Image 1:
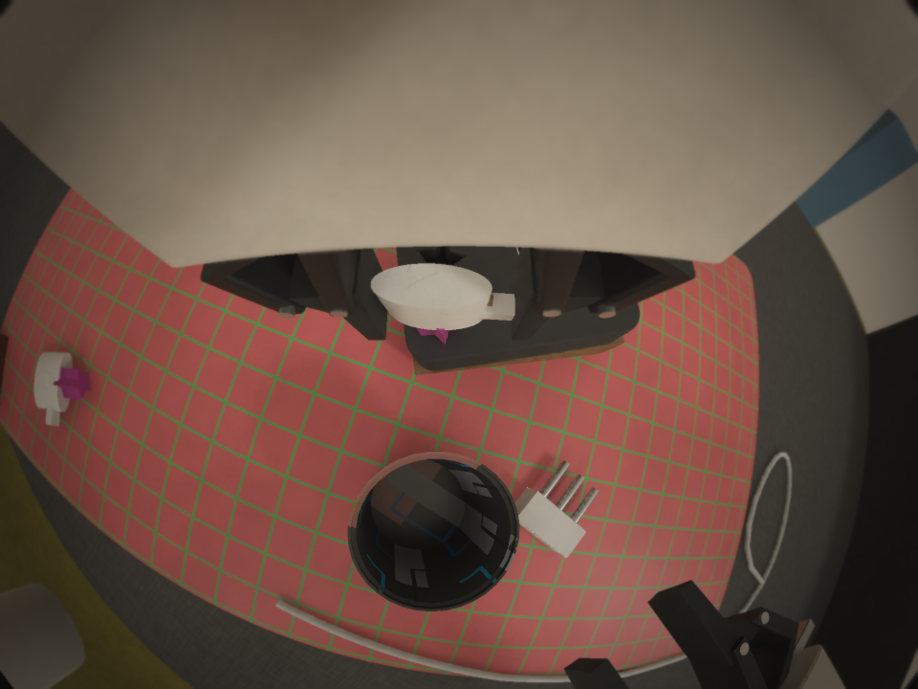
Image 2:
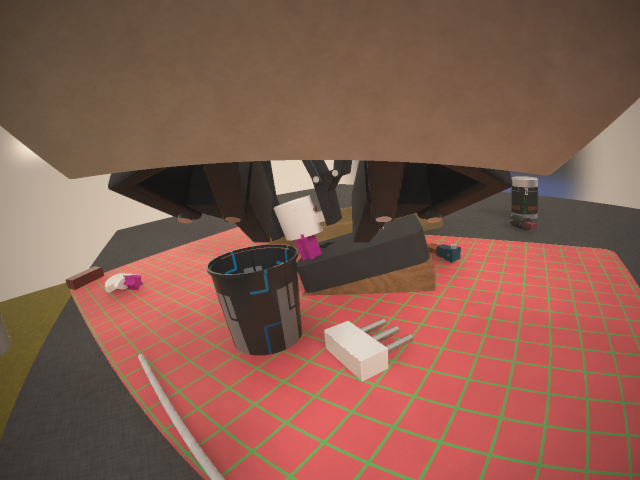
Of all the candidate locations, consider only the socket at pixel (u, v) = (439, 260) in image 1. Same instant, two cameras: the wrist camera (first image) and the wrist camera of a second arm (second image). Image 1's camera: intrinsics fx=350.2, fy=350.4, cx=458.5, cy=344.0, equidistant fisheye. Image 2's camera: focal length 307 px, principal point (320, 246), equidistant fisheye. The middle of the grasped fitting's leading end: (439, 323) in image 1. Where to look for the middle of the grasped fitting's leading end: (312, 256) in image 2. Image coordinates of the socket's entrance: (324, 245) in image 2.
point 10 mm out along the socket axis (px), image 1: (438, 249)
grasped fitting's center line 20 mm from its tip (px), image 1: (436, 311)
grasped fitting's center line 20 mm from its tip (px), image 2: (304, 234)
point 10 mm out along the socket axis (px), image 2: (320, 235)
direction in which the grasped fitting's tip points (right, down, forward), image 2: [0.35, 0.90, 0.27]
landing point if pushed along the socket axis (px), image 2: (313, 257)
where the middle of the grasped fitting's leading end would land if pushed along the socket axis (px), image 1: (439, 324)

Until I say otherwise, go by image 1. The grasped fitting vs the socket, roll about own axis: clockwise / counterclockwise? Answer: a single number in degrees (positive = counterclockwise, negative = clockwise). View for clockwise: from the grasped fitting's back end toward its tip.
-12

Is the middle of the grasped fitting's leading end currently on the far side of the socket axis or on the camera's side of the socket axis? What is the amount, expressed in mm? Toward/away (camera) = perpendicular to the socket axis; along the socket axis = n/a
29.5 mm to the camera's side

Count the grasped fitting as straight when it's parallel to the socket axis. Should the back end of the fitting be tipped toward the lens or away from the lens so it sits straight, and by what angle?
Away from the lens, 4°

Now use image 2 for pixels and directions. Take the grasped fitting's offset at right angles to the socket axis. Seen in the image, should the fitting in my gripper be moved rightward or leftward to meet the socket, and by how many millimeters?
Rightward, 12.4 mm

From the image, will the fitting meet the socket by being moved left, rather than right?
No

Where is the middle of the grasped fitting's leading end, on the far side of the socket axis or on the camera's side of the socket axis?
camera's side
